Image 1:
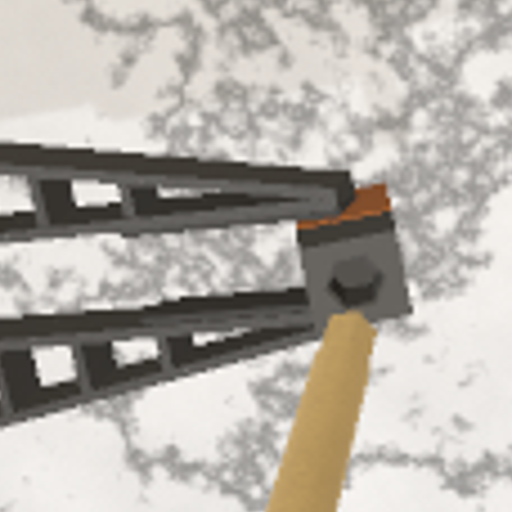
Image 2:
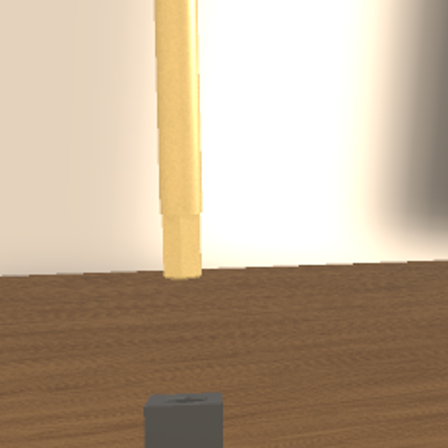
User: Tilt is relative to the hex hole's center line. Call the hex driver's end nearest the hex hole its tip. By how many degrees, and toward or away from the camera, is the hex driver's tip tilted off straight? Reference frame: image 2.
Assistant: 8 degrees, away from the camera.
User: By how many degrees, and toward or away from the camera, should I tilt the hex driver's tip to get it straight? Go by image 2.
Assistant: 8 degrees, toward the camera.
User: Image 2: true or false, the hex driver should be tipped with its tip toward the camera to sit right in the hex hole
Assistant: true
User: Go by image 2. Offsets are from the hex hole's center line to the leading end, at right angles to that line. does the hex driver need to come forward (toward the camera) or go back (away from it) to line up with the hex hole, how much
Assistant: back, 1.5 mm
